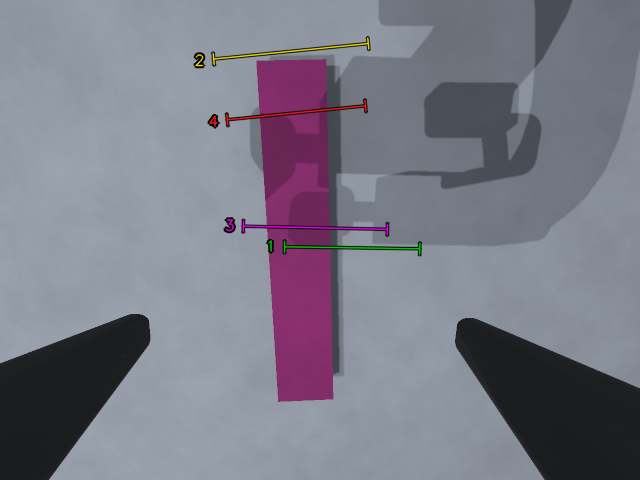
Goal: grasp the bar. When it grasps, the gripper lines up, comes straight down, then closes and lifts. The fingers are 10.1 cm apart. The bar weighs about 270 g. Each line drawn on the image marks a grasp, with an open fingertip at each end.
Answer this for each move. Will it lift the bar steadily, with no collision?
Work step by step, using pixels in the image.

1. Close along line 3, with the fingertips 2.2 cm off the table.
Open fingertips: [243, 226] and [387, 229]
Way in: clear.
The fingers overlap it by 0.8 cm from their tips.
Width at the pads: 4.2 cm
Once gripped, the pads press on it head-on.
Weight: about 270 g
Center of mass: [300, 245], 1.5 cm horizontally from the middle of where it's gripped
The pads can hold that.
Answer: Yes.
